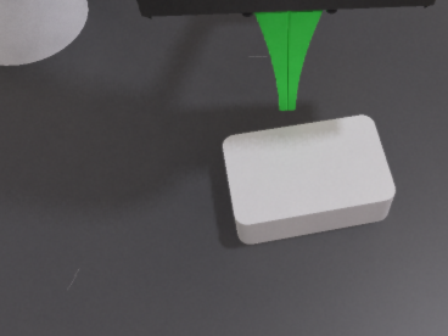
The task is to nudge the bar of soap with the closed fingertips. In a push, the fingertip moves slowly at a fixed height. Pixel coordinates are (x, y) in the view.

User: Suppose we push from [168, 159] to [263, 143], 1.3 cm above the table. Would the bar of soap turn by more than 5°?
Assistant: Yes

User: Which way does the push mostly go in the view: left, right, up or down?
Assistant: right
